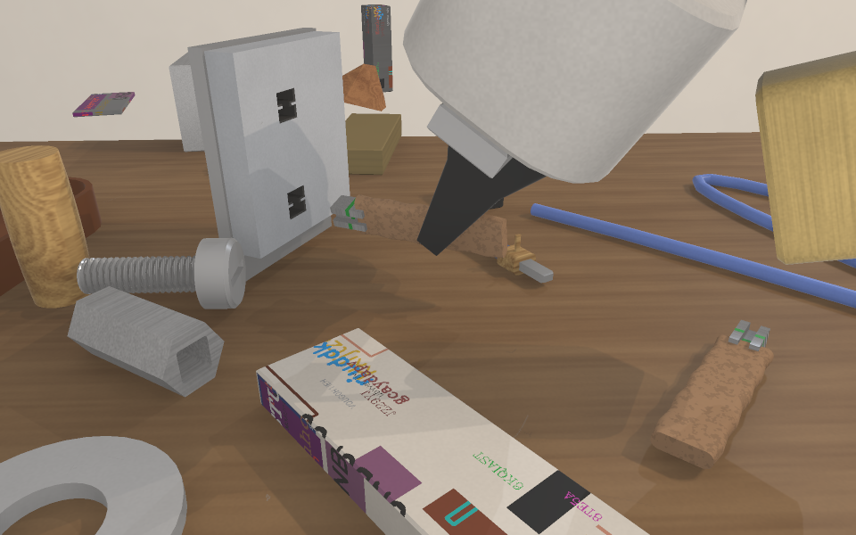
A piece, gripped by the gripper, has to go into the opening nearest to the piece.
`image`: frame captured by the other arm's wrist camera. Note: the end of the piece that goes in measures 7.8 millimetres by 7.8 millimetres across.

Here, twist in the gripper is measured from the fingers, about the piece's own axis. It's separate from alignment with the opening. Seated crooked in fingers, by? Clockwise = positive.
-9°
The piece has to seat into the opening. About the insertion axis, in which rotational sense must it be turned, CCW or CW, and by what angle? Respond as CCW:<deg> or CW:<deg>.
CW:14
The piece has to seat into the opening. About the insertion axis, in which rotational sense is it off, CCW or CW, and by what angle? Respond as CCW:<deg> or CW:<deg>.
CCW:14
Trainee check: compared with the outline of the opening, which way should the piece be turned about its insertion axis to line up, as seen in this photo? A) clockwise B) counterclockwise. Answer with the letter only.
A
